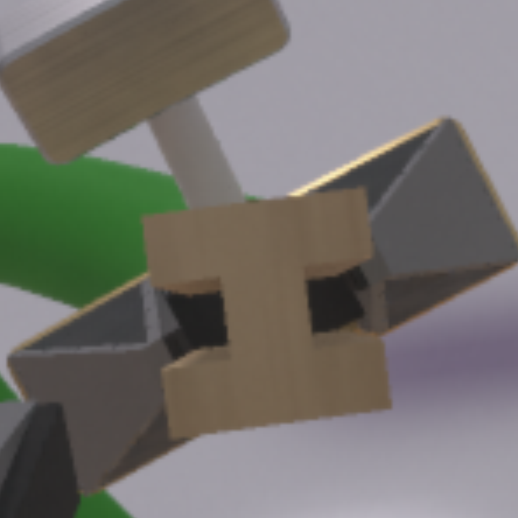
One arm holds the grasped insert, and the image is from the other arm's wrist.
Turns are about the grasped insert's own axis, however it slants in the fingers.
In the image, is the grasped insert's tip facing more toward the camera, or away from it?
toward

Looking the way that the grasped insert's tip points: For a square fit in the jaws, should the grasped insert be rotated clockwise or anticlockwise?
clockwise
